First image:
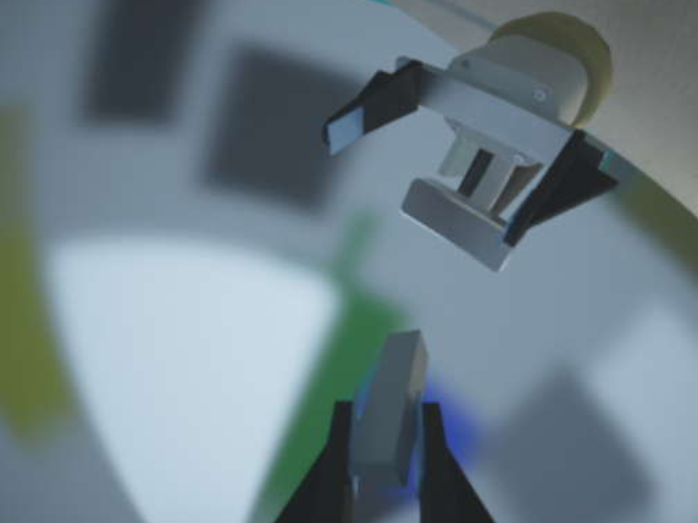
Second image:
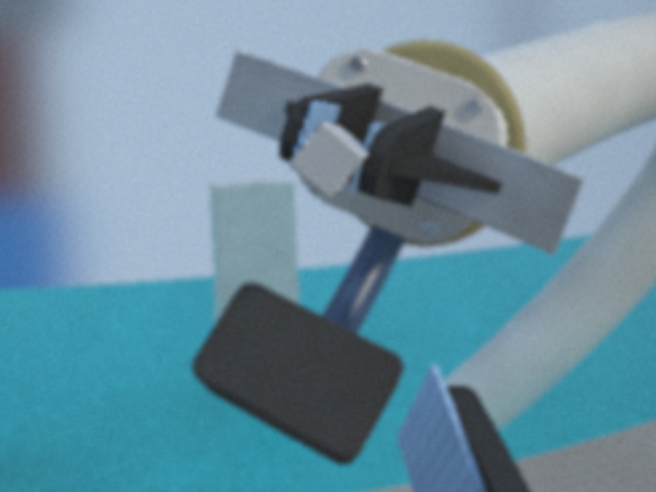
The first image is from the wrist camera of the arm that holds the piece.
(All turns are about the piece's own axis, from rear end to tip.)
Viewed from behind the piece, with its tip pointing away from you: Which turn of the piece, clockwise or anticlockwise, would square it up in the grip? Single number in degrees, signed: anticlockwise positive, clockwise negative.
-18
